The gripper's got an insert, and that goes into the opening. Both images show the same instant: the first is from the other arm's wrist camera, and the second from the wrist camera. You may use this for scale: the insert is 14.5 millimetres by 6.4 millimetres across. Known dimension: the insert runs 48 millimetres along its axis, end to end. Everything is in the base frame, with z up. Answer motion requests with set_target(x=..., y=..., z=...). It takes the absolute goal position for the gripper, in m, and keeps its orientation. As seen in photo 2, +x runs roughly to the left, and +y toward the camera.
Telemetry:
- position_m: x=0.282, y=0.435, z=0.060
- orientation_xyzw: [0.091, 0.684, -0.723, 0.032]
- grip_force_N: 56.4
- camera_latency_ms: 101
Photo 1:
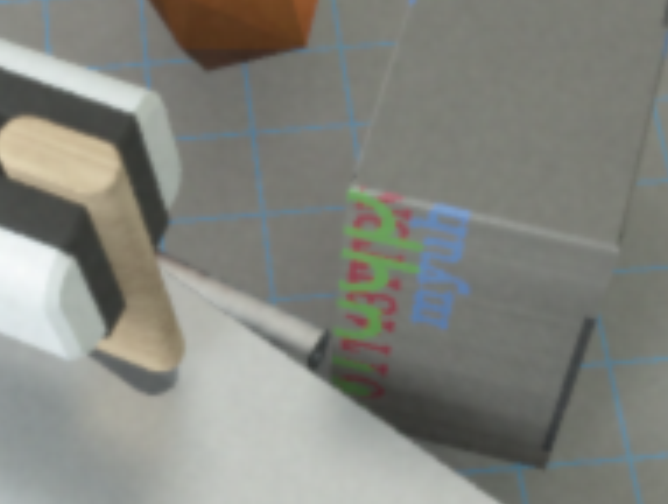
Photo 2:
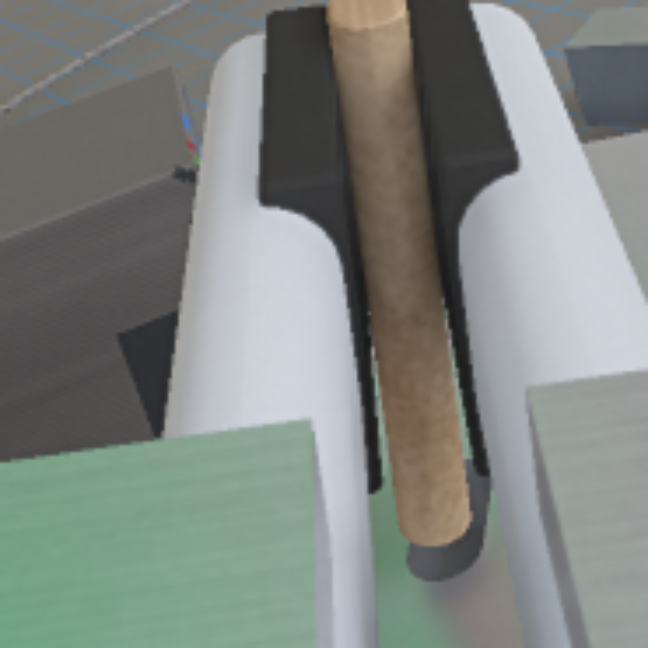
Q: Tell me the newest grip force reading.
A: 56.4 N

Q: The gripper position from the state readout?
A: x=0.282, y=0.435, z=0.060

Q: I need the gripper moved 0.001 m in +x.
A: set_target(x=0.283, y=0.435, z=0.060)

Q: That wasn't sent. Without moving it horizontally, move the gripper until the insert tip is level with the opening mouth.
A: set_target(x=0.282, y=0.435, z=0.057)
